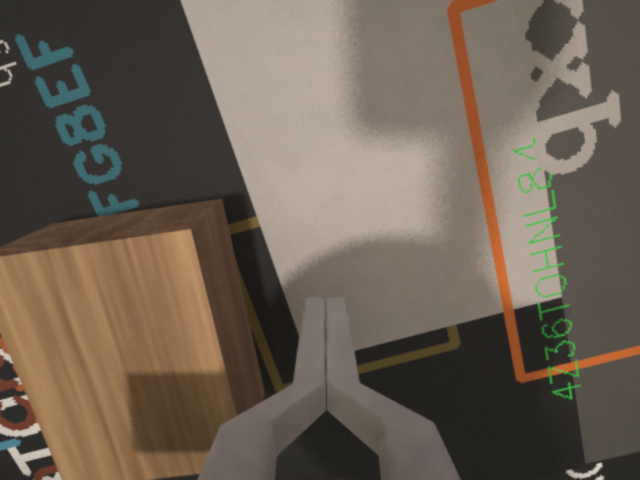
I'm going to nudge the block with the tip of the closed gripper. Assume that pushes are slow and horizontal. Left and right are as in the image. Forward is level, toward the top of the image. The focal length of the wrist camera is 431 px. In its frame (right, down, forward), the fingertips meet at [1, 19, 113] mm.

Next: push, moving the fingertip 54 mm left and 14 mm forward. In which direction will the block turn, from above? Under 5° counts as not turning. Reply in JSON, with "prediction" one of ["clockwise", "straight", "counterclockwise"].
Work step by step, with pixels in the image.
The push goes from [324, 313] to [110, 262].
In the image, it goes mostly left.
The center of mass is at [146, 339].
The push's line passes above the center of mass.
Pushing left, above the center of mass, turns it counterclockwise.
Answer: {"prediction": "counterclockwise"}

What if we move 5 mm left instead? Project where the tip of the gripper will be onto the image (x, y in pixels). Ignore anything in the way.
[306, 313]

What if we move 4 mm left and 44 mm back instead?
[309, 449]

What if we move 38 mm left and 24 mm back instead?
[187, 391]
